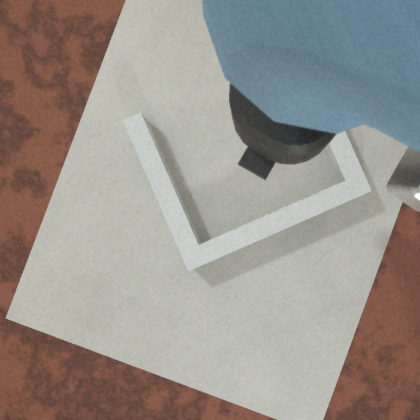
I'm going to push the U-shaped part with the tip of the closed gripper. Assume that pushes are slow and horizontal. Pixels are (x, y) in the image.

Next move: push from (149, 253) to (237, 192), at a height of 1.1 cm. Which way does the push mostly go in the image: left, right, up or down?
right

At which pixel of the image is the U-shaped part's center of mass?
(255, 178)

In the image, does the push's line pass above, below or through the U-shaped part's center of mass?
Through it

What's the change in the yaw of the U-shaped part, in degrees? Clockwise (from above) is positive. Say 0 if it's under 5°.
0
